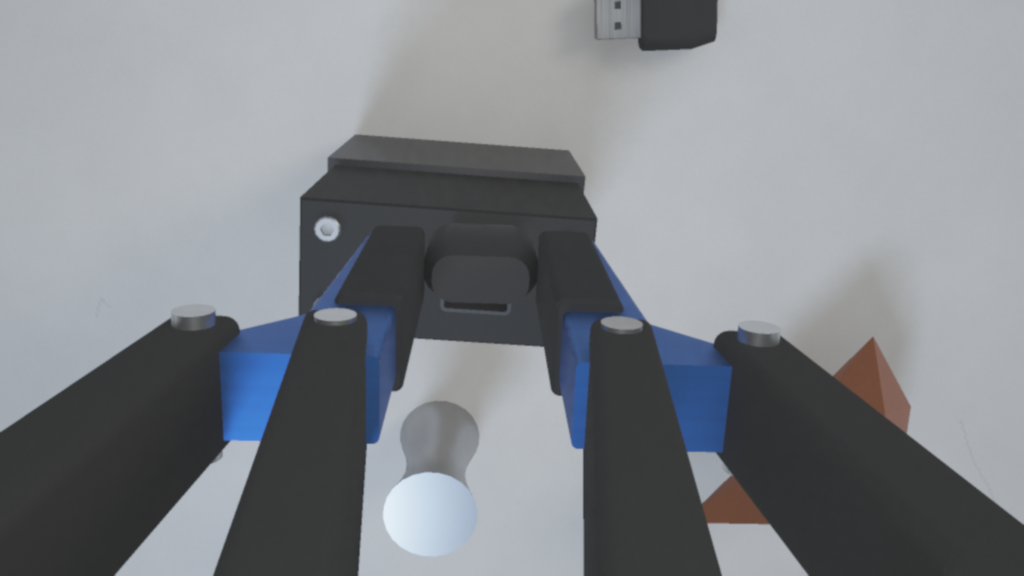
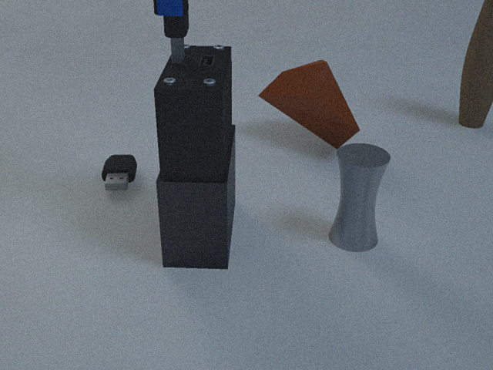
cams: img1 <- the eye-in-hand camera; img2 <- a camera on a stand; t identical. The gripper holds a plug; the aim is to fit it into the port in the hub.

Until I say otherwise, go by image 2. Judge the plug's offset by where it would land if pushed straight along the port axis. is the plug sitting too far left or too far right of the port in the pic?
too far left

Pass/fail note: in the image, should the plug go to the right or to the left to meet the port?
To the right

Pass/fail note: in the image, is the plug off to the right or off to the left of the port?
Off to the left

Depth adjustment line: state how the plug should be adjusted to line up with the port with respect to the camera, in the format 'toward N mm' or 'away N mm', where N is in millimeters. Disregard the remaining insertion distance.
toward 2 mm

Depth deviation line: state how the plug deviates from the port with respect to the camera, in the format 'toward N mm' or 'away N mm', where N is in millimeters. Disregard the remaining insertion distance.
away 2 mm

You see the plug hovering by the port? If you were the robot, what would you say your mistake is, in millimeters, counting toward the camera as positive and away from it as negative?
-2 mm
